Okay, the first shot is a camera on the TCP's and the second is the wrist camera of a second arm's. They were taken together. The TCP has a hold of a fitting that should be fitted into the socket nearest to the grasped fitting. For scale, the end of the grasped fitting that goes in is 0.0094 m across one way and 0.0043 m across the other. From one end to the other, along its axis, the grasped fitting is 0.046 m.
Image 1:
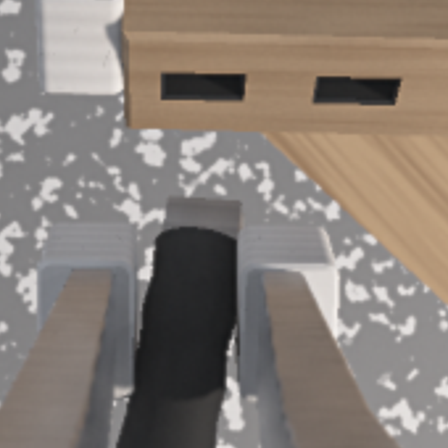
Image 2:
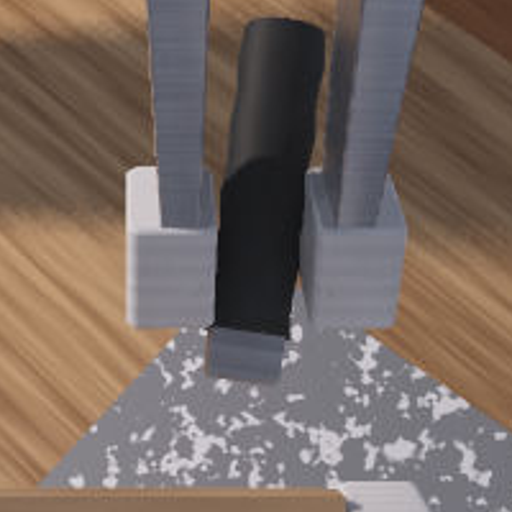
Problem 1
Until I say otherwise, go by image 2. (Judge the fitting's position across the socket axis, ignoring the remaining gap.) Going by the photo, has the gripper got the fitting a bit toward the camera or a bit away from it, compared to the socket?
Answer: A bit away from the camera, 6.5 mm.

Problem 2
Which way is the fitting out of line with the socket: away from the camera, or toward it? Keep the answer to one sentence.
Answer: It is out of line away from the camera.

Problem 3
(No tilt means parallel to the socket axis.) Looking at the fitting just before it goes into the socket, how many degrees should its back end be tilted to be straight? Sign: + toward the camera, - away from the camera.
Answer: +2°

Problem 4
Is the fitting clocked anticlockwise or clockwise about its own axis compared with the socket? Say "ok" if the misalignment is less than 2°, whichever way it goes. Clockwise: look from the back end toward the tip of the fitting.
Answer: Anticlockwise

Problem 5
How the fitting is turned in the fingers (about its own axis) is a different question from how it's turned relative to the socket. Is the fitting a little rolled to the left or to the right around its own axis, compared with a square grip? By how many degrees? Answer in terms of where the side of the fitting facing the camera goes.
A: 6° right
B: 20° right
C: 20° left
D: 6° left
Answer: A

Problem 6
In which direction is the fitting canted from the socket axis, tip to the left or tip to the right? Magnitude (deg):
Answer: Left, 8°

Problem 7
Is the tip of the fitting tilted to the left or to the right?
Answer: The tip is tilted to the left.

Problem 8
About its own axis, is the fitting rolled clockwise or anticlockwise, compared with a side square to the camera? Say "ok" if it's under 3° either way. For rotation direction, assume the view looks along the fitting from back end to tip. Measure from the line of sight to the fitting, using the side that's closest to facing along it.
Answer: Anticlockwise

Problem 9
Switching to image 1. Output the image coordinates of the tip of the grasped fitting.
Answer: (206, 206)

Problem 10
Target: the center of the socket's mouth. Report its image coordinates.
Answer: (202, 87)

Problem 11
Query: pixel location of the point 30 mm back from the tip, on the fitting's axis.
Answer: (169, 429)

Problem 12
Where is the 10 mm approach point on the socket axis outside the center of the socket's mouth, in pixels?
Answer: (202, 151)

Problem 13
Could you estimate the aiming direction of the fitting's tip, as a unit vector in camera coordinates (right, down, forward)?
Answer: [0.15, -0.83, 0.54]

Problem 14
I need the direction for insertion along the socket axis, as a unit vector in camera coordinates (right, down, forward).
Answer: [0.02, -0.83, 0.56]

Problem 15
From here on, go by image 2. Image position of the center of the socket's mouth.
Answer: (251, 488)

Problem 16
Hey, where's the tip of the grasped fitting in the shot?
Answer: (240, 380)

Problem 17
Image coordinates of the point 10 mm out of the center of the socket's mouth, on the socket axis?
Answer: (250, 407)

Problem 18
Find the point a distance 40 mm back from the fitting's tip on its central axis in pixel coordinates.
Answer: (279, 78)

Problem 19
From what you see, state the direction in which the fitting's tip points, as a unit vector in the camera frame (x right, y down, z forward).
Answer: [-0.13, 0.99, -0.09]

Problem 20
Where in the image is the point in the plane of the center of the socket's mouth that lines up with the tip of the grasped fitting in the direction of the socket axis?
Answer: (240, 488)

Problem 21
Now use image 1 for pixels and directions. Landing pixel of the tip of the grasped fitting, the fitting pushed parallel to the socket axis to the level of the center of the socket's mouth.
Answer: (207, 117)
